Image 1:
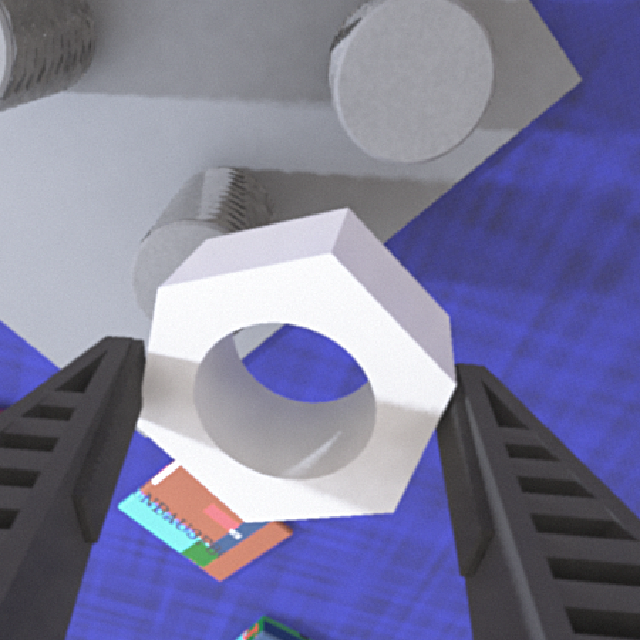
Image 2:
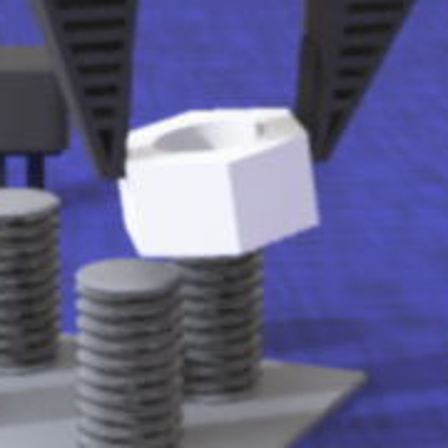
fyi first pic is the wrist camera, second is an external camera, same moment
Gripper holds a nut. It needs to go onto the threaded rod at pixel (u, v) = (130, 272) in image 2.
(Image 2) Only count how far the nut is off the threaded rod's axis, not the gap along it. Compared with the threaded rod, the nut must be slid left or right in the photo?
Left
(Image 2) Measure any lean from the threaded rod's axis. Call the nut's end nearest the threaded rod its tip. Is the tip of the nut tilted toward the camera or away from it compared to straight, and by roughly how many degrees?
Away from the camera, 3°
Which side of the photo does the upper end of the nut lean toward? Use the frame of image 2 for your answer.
The left.
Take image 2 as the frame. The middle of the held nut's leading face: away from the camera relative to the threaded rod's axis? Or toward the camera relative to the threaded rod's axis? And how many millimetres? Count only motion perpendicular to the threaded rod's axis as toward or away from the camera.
away, 3 mm
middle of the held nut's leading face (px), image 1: x=306, y=338
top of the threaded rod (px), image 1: x=195, y=286
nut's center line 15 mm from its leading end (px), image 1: x=285, y=397
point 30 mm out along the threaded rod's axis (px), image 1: x=145, y=402
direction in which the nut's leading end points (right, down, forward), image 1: [0.21, -0.47, 0.86]
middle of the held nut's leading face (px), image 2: x=221, y=226
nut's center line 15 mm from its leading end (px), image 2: x=210, y=146
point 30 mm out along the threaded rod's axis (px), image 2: x=129, y=108
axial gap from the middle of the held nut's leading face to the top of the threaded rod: 8 mm
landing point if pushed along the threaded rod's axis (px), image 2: x=221, y=268
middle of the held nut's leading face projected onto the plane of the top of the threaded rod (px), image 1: x=307, y=313
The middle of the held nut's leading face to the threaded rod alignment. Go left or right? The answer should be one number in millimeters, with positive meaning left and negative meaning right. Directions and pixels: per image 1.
17
